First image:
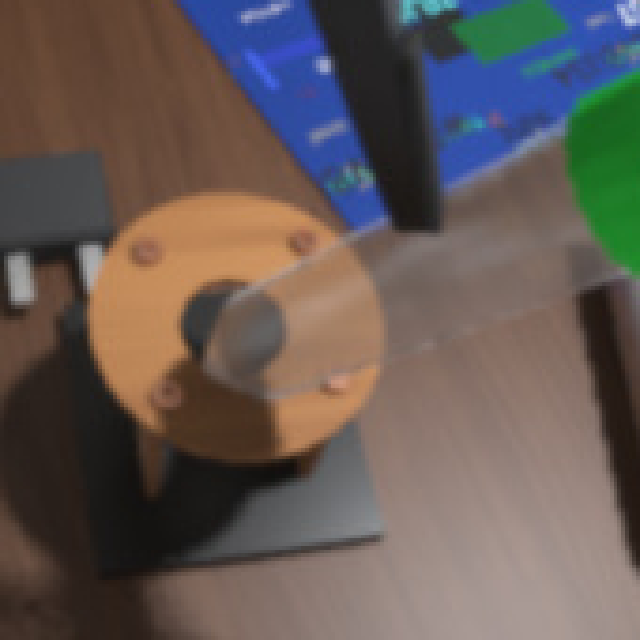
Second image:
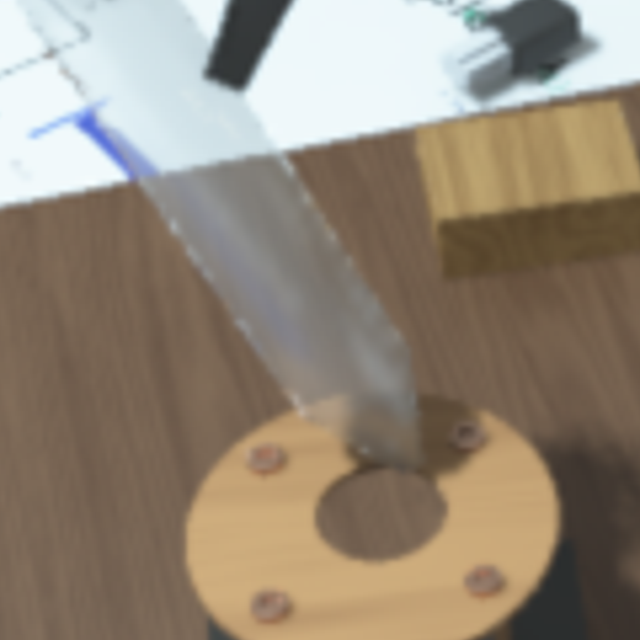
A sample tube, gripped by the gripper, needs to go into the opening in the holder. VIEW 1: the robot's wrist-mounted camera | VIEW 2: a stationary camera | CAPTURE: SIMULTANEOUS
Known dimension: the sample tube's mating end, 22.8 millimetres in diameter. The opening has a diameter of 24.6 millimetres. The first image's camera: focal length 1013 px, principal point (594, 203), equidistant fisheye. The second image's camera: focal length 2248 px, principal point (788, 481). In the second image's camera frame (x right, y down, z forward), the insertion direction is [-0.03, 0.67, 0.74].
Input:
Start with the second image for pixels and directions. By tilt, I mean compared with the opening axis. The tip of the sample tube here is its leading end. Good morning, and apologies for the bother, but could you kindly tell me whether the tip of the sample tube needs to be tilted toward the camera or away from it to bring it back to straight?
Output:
Away

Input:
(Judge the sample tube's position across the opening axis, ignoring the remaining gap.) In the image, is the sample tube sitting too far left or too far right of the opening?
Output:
Right

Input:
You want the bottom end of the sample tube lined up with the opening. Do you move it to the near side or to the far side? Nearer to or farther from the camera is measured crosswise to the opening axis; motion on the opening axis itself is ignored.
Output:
near side

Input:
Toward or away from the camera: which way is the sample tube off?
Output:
Away from the camera

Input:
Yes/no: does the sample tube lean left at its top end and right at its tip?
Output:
yes

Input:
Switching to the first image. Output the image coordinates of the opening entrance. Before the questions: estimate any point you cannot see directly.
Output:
(233, 326)

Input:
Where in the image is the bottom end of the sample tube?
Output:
(214, 365)

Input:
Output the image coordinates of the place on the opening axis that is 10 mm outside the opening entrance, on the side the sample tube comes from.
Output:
(238, 303)

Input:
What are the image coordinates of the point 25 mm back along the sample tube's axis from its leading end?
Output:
(277, 338)

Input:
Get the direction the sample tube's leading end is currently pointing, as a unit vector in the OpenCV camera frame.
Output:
[-0.77, 0.33, 0.55]

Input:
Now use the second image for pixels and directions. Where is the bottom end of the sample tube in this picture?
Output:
(410, 463)

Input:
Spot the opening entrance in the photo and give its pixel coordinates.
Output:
(381, 511)

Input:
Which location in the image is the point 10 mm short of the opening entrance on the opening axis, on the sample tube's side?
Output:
(375, 475)

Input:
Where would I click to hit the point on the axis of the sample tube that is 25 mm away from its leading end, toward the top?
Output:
(342, 362)

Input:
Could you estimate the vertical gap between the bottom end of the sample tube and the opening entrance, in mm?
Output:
1

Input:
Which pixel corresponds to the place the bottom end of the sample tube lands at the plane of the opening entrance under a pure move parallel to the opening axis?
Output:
(410, 468)

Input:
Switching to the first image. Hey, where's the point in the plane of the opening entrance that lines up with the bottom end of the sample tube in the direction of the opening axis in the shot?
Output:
(213, 368)

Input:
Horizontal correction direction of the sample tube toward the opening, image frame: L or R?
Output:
R

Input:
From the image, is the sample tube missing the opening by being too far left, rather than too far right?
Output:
Yes
